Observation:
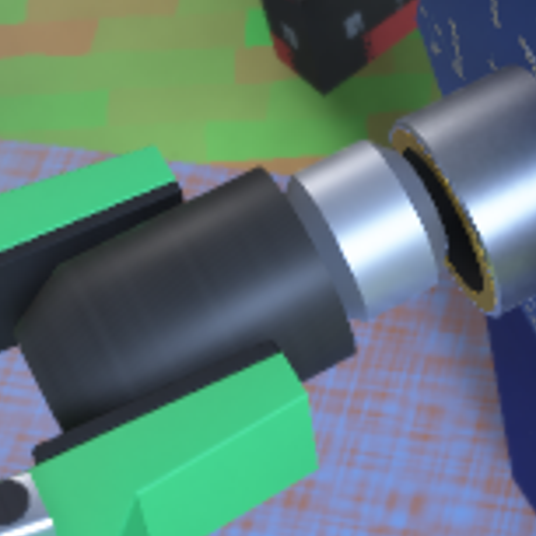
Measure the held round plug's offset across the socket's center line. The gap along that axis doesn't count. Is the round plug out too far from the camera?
No
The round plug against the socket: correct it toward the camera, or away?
away
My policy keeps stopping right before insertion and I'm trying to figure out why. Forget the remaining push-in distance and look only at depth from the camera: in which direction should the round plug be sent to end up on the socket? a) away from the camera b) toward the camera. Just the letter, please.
a
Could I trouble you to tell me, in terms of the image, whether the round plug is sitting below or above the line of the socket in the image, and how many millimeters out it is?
Above, 3 mm
